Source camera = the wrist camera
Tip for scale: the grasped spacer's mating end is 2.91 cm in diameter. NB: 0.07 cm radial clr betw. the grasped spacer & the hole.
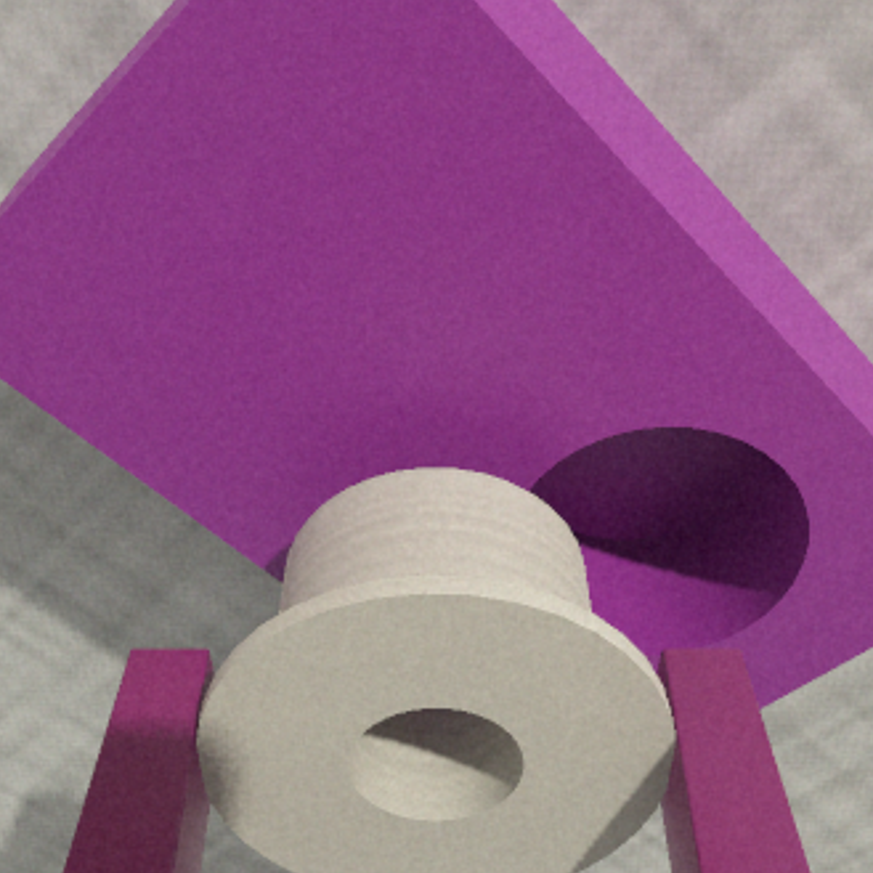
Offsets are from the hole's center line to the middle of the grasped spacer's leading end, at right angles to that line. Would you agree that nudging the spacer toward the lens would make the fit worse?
Yes

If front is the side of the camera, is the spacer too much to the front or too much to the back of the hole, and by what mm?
Too much to the front, 3.6 mm.

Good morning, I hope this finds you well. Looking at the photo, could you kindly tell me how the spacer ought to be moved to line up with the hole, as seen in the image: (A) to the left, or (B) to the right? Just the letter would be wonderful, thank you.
B

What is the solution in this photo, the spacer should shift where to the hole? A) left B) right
B
